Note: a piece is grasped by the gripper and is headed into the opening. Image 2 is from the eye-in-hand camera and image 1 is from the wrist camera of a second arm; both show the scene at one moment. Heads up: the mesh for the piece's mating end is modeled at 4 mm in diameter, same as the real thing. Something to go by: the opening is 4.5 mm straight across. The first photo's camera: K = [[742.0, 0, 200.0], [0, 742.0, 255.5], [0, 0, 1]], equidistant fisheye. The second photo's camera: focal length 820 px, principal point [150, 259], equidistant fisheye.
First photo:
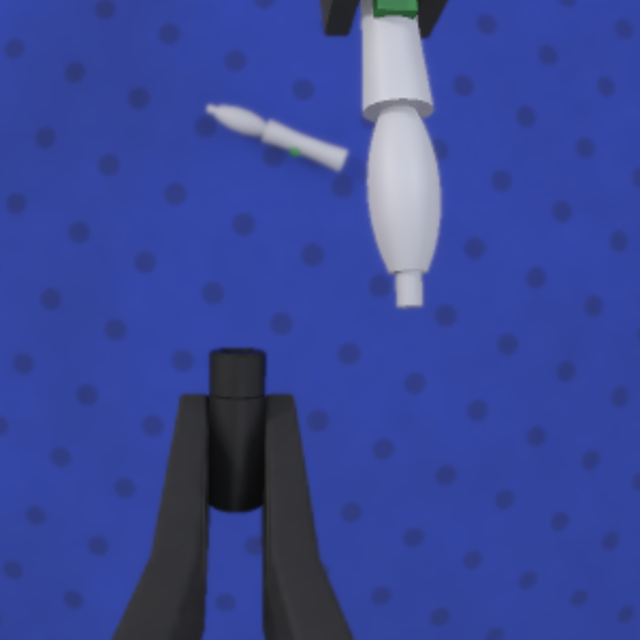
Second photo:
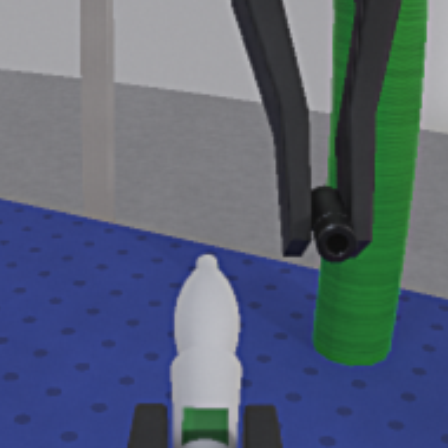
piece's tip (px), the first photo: [409, 306]
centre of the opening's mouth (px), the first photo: [237, 350]
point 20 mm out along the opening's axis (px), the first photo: [238, 214]
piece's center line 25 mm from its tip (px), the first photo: [401, 147]
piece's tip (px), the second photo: [207, 262]
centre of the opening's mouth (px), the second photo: [337, 244]
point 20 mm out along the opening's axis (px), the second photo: [351, 289]
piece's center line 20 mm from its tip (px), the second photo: [206, 328]
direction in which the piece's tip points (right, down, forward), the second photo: [0.06, -0.57, 0.82]
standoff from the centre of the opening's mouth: 6.4 mm
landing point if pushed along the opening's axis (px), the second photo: [207, 249]
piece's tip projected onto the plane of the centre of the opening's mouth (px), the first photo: [408, 348]
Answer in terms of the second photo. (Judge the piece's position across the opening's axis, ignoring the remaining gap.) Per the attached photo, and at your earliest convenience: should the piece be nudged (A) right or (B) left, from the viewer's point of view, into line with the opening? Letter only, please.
A
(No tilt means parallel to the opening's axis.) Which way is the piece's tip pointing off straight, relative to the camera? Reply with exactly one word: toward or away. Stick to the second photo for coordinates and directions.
toward
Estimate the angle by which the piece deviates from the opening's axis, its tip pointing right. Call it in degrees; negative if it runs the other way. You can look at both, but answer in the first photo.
2.0
